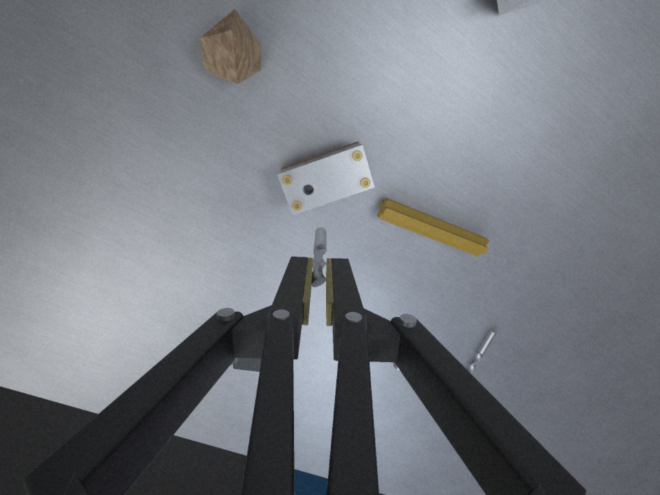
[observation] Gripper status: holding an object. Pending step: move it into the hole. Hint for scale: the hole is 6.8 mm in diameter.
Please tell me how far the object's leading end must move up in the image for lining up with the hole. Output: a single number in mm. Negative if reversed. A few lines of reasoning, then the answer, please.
Leading end at (320, 232), hole at (308, 189)
Gap along the axis ≈ 37.8 mm
Pushed straight in, it lands at (321, 216)
Its miss has a component of 26.4 px down in the image
Scale that way ≈ 1.46 px/mm
Offset = 26.4 / 1.46 = 18.1 mm
=> 18.1
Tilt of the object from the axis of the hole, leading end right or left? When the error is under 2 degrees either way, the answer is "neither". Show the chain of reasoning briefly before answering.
Leading end at (320, 232)
50 mm back along its center line: (319, 266)
If it were straight, that would be at (319, 265)
The difference has a component of 0.5 px left
At about 2.29 px/mm, that's 0.5 / 2.29 = 0.2 mm
Its back end leans asin(0.2 / 50) = 0° that way
=> neither
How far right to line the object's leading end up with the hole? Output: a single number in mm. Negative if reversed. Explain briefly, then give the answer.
Leading end at (320, 232), hole at (308, 189)
Gap along the axis ≈ 37.8 mm
Pushed straight in, it lands at (321, 216)
Its miss has a component of 12.5 px right
Scale that way ≈ 1.48 px/mm
Offset = 12.5 / 1.48 = 8.4 mm
=> -8.4
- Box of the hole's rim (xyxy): [303, 184, 313, 194]
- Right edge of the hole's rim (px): (313, 189)
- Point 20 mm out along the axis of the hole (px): (306, 195)
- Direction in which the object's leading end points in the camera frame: [-0.01, -0.35, 0.94]
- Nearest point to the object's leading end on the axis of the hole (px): (305, 201)
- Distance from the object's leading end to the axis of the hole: 20.0 mm
